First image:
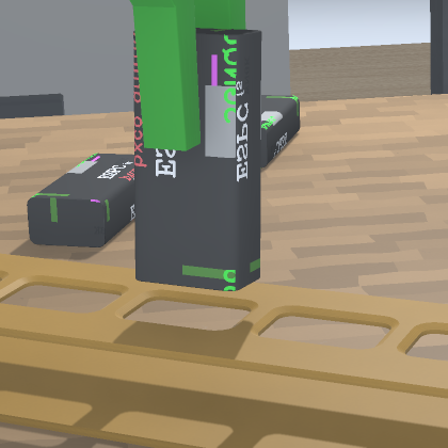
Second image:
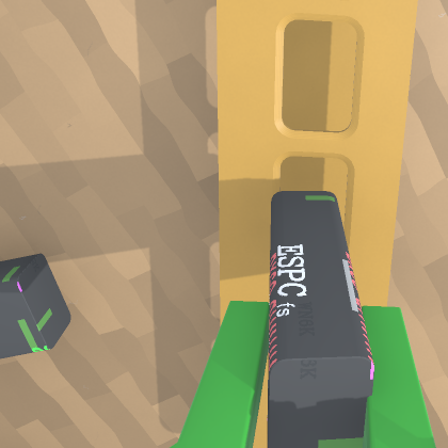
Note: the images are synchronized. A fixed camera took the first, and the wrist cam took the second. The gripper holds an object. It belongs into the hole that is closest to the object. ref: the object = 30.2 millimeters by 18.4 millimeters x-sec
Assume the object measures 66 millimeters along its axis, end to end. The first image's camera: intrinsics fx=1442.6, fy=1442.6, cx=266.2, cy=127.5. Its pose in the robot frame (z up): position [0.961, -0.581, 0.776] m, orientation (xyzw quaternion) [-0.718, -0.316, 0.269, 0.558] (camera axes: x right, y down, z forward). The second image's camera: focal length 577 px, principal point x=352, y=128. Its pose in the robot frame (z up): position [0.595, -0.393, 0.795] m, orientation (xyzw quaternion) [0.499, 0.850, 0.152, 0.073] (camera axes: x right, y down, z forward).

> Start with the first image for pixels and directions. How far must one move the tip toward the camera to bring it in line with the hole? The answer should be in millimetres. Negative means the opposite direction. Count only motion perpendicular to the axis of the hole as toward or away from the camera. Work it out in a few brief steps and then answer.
The first image: tip at x=197, y=278, hole at x=186, y=309
The second image: tip at x=302, y=238, hole at x=312, y=207
Let g be the gap along the axis, d the offset away from the first image's camera, and s the offset to the right in the first image
s ≈ 3.3 mm
In the first image it looks 7.9 mm out along the axis: 0.94 g + 0.35 d = 7.9
In the second image it looks -2.0 mm across the axis (right is positive): 0.88 d + 0.48 s = -2.0
Solving: g = 9.9 mm, d = -4.1 mm
So: -4.1
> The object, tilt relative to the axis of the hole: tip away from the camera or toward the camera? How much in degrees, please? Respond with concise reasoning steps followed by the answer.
If it were straight, the object would be seen about 71° from end-on
It's seen about 76° from end-on
Its rear end leans 76 - 71 = 5° away from the camera, so its tip points toward the camera
So: Toward, 5°
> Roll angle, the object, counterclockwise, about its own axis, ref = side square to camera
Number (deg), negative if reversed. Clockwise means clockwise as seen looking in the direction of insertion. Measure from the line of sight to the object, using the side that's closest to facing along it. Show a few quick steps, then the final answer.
Across its tip, its midline runs from x=147, y=272 to x=250, y=284
Square to the camera, that would run from x=140, y=278 to x=254, y=278
So it's rolled about 26° clockwise
So: -26
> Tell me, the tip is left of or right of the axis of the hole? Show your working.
Tip at x=197, y=278, hole at x=186, y=309
Gap along the axis ≈ 10.0 mm
Pushed straight in, it lands at x=199, y=313
Its miss has a component of 12.5 px right
Scale that way ≈ 3.74 px/mm
Offset = 12.5 / 3.74 = 3.3 mm
So: Right
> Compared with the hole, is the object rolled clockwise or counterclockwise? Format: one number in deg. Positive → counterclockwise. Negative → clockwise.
0
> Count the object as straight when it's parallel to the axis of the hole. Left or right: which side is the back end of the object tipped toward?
Right
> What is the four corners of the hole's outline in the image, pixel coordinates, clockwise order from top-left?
x=117, y=315, x=151, y=290, x=255, y=303, x=224, y=329
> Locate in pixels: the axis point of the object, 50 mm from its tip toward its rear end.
x=197, y=90
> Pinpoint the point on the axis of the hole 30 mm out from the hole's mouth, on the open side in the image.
x=181, y=202
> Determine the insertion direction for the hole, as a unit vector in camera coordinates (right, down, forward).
[0.03, 0.97, 0.23]
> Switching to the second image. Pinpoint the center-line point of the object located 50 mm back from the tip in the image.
x=313, y=364
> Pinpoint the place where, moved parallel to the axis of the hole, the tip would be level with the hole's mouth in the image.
x=304, y=221
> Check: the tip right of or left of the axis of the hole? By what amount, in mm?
Left, 1.9 mm
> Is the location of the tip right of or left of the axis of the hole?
Left
